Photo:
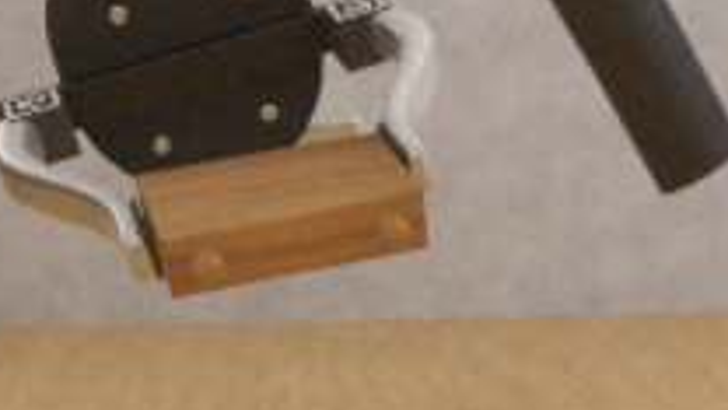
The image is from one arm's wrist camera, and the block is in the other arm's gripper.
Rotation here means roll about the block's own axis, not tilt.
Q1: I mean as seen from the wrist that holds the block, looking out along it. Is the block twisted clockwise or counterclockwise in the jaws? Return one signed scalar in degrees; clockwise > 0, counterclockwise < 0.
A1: -7
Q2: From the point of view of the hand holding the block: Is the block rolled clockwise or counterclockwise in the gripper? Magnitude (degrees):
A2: counterclockwise, 7°
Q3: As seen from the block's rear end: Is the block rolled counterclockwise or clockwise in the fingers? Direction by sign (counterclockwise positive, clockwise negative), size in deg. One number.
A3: 7
